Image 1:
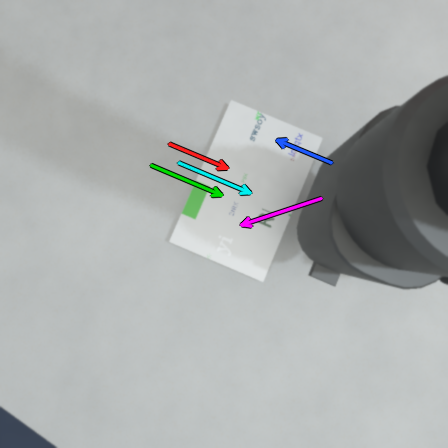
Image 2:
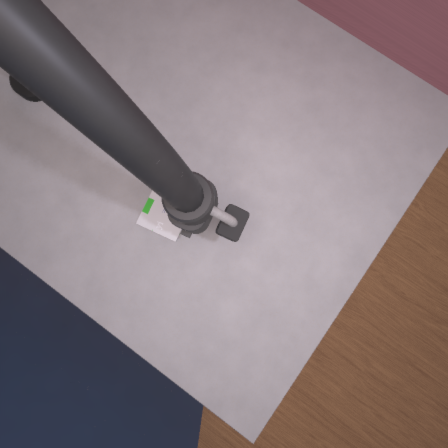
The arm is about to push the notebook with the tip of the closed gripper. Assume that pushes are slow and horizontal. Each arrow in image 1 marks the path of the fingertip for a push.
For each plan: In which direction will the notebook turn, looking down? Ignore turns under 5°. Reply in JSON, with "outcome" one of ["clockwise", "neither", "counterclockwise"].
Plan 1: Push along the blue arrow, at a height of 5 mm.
{"outcome": "counterclockwise"}
